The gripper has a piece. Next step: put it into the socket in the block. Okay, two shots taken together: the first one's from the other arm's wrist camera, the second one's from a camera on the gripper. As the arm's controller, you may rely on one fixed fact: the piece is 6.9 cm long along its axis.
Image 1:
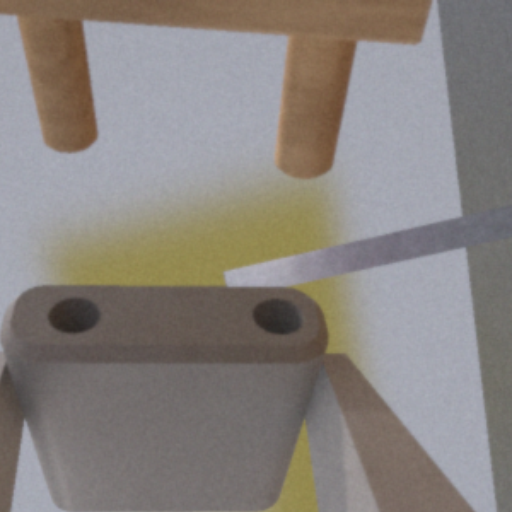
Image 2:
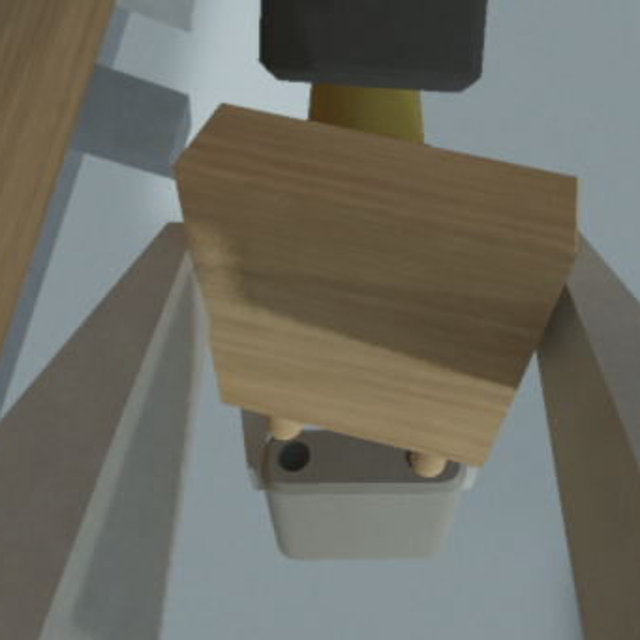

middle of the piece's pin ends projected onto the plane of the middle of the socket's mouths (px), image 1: (180, 282)
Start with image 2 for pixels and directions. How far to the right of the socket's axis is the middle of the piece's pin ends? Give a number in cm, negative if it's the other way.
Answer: -0.1
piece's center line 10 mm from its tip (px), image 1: (182, 65)
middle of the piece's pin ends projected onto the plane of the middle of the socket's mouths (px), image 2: (354, 486)
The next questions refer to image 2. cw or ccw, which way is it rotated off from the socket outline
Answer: cw
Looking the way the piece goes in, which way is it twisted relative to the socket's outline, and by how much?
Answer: Clockwise, 14°
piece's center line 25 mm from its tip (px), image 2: (362, 374)
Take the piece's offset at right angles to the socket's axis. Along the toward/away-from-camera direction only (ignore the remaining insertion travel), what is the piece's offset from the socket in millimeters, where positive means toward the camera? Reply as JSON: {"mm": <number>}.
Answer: {"mm": 7}
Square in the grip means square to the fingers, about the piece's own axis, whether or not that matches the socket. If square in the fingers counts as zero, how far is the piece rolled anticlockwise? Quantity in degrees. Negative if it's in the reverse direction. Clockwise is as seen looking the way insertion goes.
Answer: -14
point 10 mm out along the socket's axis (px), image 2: (358, 435)
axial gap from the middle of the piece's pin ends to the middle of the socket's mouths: 2.0 cm
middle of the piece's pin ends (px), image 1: (183, 153)
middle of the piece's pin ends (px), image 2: (355, 443)
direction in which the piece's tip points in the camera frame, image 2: [-0.09, 0.67, 0.73]
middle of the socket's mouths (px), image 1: (177, 315)
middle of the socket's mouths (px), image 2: (357, 455)
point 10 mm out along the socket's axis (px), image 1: (178, 258)
